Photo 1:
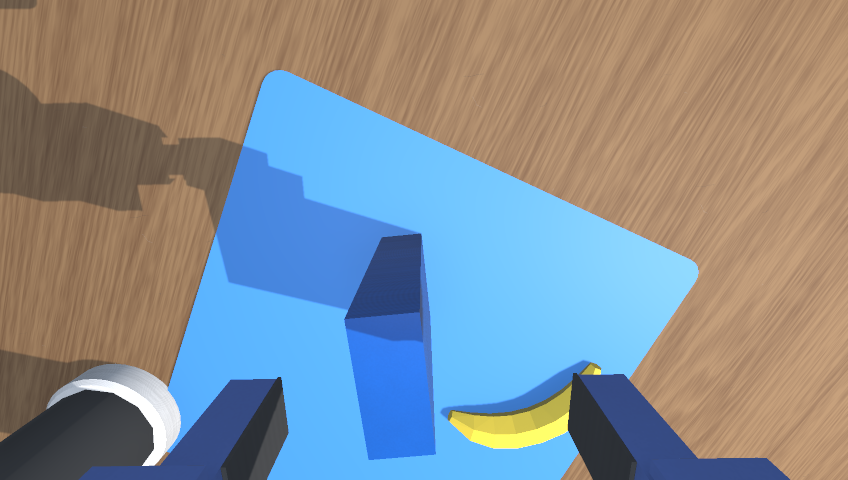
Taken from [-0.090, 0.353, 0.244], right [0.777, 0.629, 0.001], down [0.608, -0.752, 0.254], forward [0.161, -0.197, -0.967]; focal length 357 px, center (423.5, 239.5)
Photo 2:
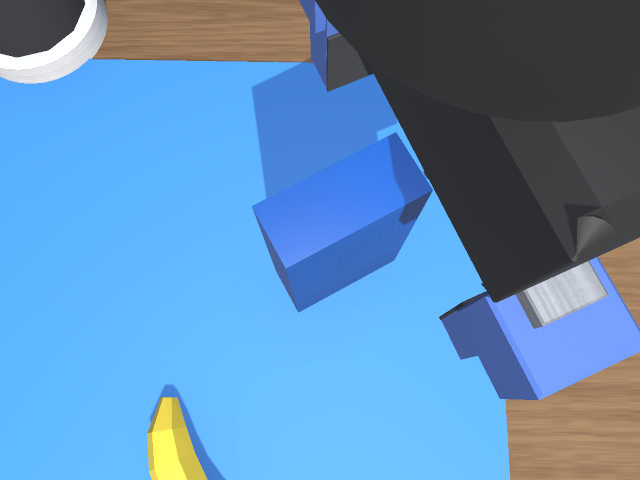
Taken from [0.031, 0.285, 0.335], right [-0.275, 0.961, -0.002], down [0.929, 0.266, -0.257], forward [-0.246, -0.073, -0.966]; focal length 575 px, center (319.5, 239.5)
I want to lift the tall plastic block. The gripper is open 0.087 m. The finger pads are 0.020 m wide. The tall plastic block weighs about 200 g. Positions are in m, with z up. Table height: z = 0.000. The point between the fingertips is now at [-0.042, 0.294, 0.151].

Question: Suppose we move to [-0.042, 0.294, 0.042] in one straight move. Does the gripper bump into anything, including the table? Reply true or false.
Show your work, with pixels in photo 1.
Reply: Path of the gripper's tip: [427, 403] to [425, 277]
Height above the table: 0.151 m to 0.042 m
After 0.090 m, the body of the gripper hits the tall plastic block at [426, 369].
Answer: true

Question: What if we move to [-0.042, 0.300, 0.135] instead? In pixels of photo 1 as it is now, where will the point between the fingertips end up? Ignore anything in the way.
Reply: [438, 358]

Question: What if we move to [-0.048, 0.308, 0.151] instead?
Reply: [439, 361]
